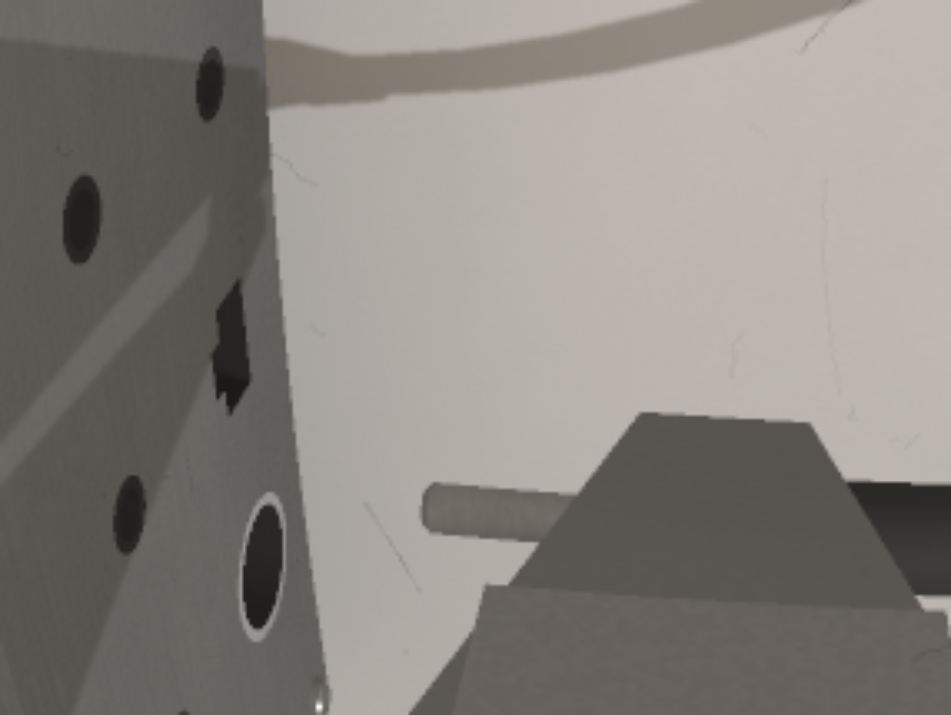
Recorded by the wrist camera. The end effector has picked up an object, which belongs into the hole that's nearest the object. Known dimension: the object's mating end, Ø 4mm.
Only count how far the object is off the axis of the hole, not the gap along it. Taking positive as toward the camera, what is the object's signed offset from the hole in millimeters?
+2.1 mm
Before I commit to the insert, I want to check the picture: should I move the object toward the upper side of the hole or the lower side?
Move it toward the lower side in the picture.
